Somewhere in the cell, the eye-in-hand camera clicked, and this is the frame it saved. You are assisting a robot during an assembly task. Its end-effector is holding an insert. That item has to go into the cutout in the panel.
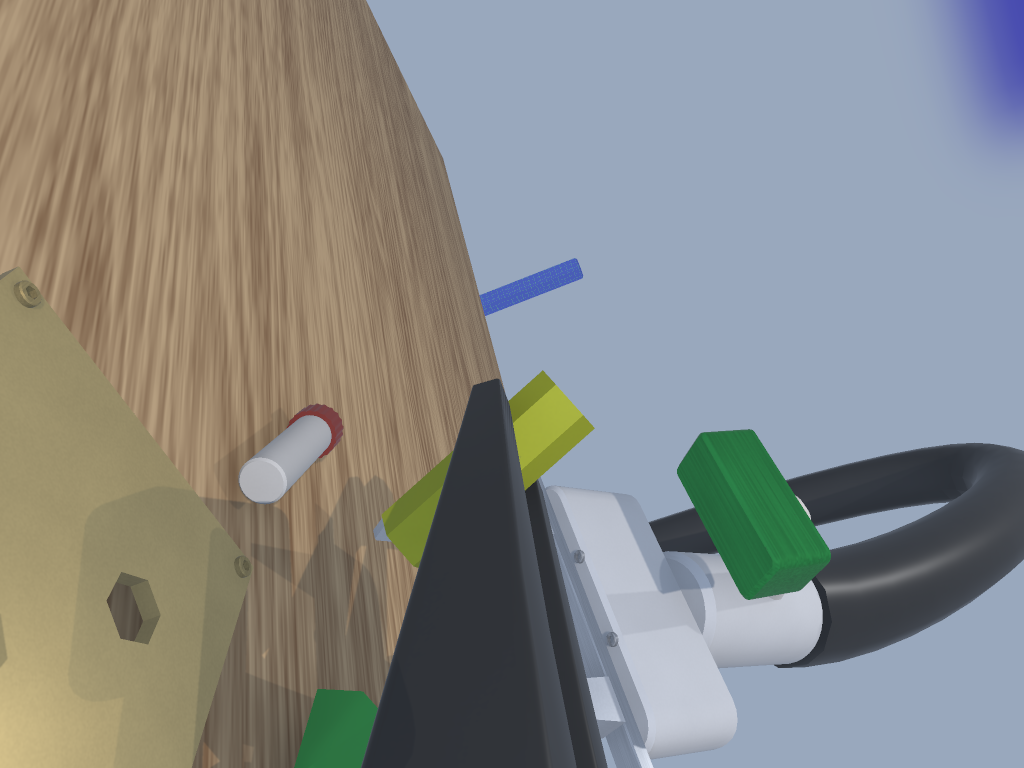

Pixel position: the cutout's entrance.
(134, 608)
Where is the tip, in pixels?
(406, 543)
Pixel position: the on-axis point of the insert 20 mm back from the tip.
(477, 481)
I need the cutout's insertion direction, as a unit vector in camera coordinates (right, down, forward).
[-0.93, 0.35, 0.12]
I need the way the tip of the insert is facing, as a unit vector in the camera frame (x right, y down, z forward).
[-0.74, 0.67, 0.04]
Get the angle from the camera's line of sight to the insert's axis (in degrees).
74
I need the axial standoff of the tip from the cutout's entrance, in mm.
65.5
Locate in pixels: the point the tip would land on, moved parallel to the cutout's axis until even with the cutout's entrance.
(136, 639)
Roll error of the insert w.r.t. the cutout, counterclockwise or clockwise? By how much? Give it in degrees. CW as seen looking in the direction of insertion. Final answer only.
0°
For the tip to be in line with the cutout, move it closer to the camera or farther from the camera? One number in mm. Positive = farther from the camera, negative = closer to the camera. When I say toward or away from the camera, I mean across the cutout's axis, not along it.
2.2
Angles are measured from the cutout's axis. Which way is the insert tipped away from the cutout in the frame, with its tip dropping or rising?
dropping
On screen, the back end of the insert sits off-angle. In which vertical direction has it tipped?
Up
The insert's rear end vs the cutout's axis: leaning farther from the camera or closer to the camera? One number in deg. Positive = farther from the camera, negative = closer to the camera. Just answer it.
1
